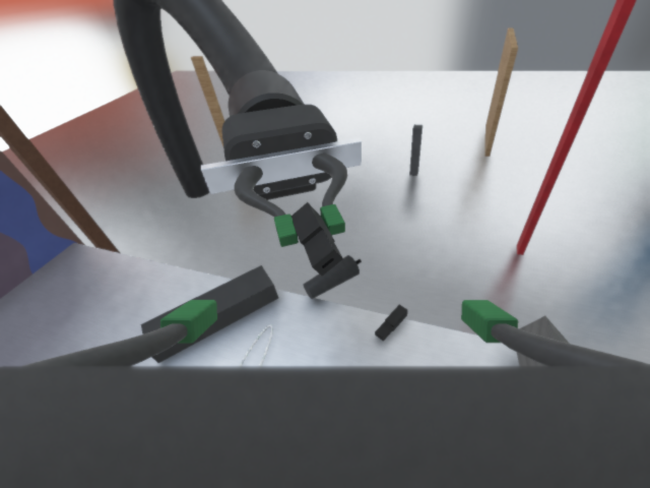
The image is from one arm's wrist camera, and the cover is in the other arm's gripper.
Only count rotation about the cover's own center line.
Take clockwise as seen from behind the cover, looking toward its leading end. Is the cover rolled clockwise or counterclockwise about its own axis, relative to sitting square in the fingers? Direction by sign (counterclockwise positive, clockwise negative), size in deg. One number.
-31

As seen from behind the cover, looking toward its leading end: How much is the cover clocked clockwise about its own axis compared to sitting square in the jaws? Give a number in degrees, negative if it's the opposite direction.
+31

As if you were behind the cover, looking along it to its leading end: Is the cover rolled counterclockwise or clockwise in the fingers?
clockwise
